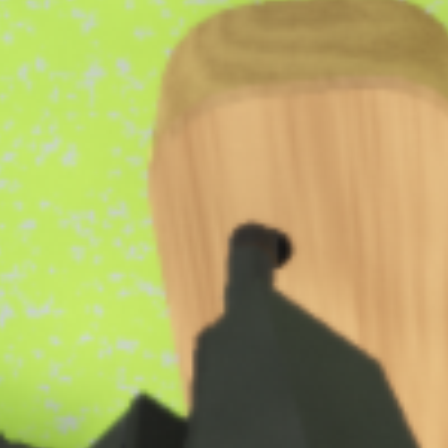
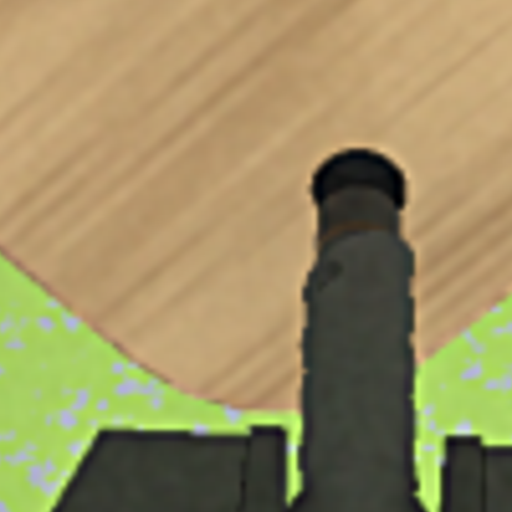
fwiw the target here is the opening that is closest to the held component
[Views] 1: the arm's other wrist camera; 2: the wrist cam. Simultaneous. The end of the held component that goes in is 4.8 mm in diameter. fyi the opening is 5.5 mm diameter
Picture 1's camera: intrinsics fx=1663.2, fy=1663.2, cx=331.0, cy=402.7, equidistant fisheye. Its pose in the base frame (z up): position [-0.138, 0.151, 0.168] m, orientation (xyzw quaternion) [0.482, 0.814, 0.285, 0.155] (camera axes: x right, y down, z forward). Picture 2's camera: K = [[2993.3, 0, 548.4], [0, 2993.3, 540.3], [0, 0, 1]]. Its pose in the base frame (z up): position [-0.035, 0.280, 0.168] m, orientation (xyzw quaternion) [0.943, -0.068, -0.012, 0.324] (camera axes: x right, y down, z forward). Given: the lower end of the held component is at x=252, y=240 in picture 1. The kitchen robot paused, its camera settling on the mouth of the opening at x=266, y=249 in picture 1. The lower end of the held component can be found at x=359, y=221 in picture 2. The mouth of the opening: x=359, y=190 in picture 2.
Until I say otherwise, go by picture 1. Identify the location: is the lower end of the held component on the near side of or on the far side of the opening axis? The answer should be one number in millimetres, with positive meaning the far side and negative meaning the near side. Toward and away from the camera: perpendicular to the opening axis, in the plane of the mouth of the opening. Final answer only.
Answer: -1.1
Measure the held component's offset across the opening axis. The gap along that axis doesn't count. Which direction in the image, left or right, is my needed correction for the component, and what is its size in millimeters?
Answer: Right, 1.5 mm
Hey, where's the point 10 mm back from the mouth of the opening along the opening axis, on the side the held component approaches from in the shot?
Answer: x=265, y=303
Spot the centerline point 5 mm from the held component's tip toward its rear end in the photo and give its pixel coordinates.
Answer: x=250, y=267
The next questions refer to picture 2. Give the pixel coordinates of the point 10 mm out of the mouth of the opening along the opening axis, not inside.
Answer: x=354, y=287
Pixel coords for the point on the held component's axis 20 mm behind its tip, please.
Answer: x=357, y=427
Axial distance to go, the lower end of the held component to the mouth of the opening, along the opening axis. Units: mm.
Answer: 0.2 mm
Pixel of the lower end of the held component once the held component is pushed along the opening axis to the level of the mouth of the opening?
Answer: x=359, y=219
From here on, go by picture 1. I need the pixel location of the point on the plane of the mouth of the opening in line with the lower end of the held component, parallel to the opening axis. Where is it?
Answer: x=252, y=239
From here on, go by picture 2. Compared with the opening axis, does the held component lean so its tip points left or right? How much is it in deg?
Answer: Left, 1 degree
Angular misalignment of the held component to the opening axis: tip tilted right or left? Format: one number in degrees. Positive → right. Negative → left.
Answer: -1
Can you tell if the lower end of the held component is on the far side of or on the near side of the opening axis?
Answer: Far side
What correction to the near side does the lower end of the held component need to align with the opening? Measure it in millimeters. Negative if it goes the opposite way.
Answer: 1.9
